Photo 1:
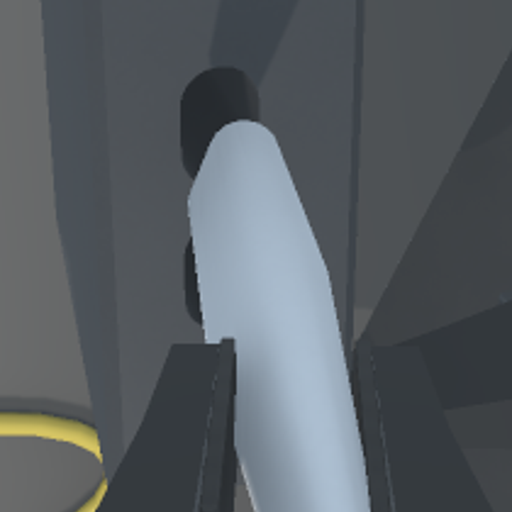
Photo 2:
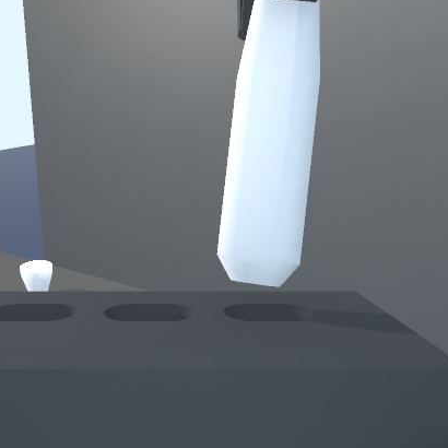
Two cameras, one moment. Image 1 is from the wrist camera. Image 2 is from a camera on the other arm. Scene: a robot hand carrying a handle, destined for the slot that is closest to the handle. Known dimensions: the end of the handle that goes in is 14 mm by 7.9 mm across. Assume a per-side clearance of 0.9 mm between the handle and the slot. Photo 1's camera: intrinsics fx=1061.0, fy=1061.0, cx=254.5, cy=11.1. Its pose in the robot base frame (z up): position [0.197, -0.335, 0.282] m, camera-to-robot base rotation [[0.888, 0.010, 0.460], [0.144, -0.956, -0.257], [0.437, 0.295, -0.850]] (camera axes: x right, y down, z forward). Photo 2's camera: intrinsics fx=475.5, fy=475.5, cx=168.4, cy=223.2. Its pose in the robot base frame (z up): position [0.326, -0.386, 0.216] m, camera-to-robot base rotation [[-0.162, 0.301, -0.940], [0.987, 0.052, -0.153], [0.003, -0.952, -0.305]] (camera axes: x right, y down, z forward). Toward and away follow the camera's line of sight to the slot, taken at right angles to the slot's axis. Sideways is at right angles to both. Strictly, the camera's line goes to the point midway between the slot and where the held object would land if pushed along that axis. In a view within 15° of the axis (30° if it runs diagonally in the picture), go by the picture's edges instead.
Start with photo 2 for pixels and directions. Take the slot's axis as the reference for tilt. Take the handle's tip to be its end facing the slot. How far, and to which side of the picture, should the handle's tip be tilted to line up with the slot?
4.8° to the right

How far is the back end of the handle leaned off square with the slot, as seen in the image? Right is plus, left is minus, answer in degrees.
4.8°

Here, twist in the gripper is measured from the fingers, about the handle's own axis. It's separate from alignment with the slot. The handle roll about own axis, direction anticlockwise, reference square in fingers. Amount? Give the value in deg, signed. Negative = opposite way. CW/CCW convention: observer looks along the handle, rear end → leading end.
-22.6

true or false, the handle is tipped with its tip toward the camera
true

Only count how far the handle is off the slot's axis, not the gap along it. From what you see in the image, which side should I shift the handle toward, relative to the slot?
The right

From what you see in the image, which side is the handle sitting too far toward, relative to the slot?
The left

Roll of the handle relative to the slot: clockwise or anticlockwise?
Clockwise
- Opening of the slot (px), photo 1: [220, 127]
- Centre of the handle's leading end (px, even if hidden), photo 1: [230, 165]
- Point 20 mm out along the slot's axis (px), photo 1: [266, 209]
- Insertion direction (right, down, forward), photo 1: [-0.26, -0.32, 0.91]
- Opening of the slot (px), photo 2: [269, 312]
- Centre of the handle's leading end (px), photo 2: [255, 282]
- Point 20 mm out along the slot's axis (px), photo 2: [272, 195]
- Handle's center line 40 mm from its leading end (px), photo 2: [280, 51]
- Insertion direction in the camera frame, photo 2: [0.00, 0.99, 0.13]
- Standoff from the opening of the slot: 5.1 mm
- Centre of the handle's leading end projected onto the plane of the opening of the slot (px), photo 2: [254, 311]
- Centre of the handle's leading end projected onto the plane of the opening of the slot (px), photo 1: [219, 146]
